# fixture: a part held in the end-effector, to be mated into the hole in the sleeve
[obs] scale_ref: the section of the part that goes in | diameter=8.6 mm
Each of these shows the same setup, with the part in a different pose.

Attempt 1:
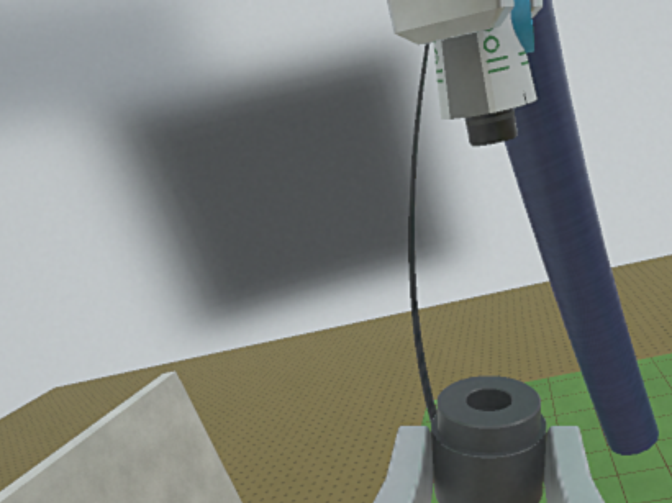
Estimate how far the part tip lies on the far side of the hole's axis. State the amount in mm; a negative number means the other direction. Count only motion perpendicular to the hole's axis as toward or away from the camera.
4.1

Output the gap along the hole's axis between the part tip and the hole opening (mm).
50.1 mm

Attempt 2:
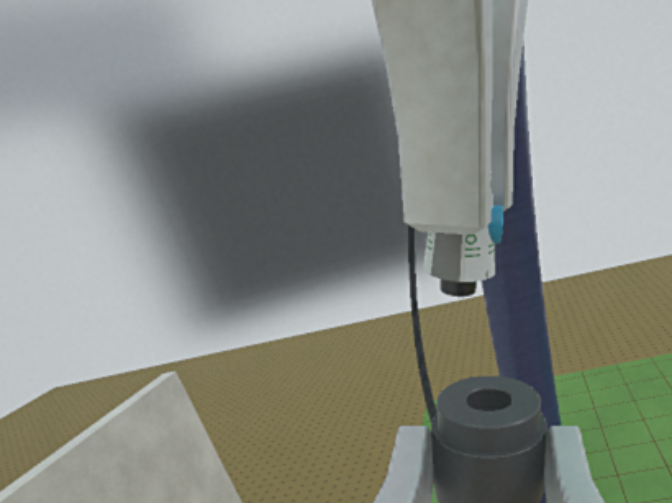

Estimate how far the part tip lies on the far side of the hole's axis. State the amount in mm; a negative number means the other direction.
24.2

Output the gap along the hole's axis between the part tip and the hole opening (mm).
15.9 mm

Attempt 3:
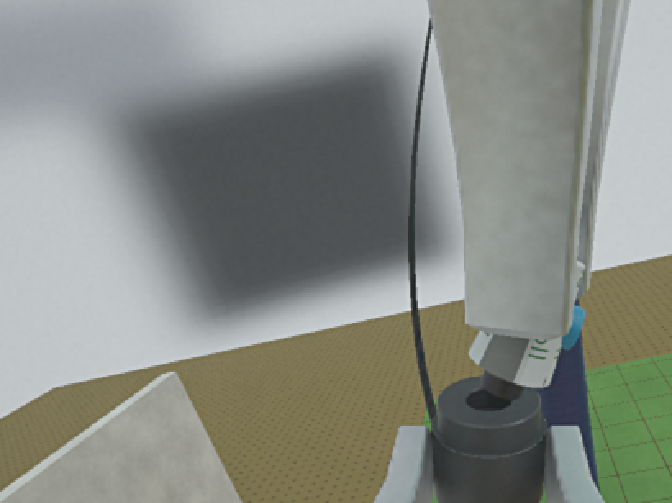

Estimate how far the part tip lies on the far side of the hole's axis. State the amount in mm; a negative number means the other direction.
-7.8

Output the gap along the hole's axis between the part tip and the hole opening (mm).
6.6 mm

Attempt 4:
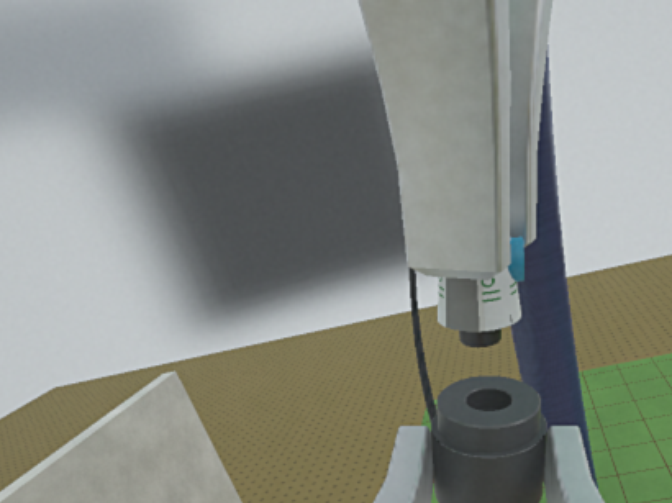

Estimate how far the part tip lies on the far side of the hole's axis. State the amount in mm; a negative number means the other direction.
1.2

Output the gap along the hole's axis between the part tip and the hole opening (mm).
13.2 mm

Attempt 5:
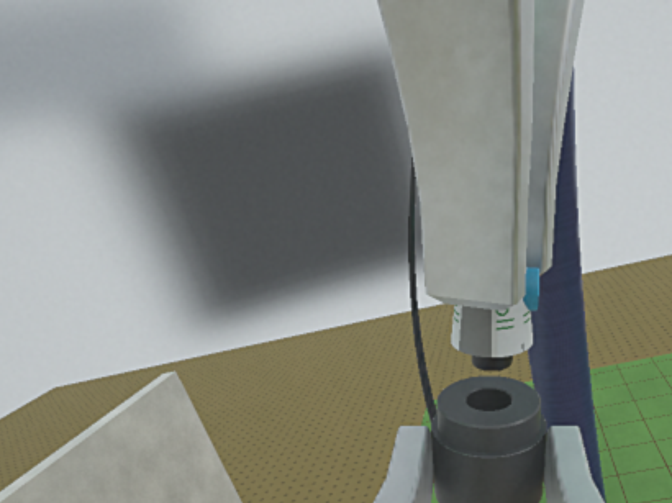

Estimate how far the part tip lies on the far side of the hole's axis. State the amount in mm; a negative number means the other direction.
1.7

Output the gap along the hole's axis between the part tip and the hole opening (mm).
7.7 mm

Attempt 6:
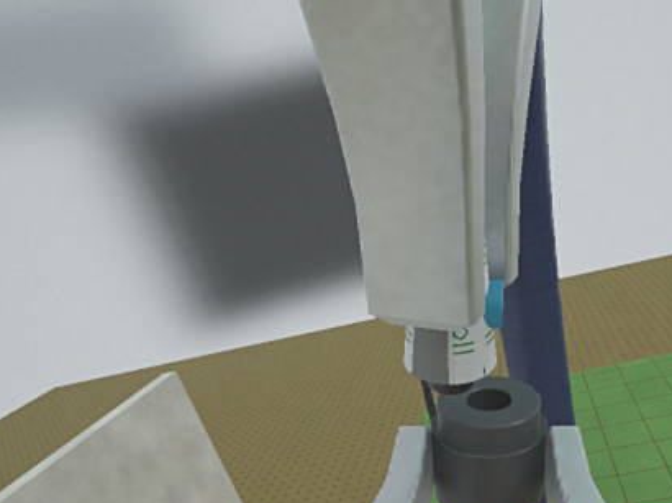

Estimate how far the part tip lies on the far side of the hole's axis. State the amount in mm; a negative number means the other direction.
-11.3

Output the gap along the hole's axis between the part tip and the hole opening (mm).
10.0 mm

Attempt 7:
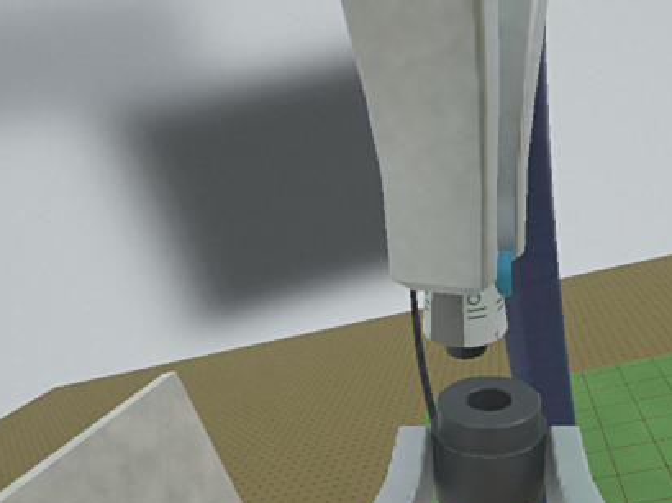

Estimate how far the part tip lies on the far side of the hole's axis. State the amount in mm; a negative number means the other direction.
0.0

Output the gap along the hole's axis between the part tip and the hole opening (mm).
11.7 mm

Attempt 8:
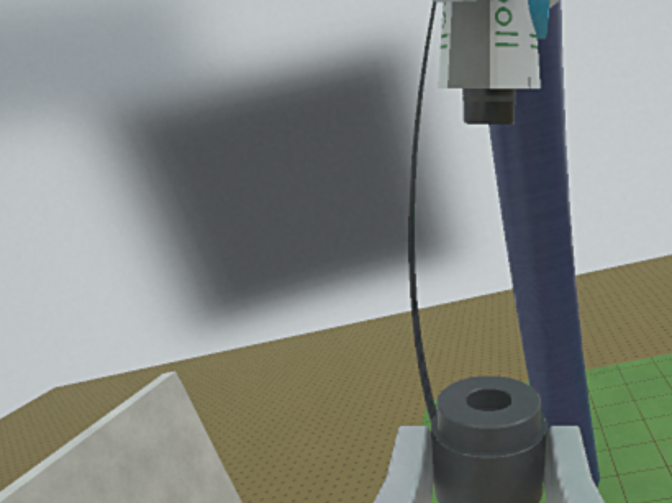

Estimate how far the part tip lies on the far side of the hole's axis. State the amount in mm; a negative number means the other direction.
0.0

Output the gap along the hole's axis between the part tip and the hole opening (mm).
53.0 mm
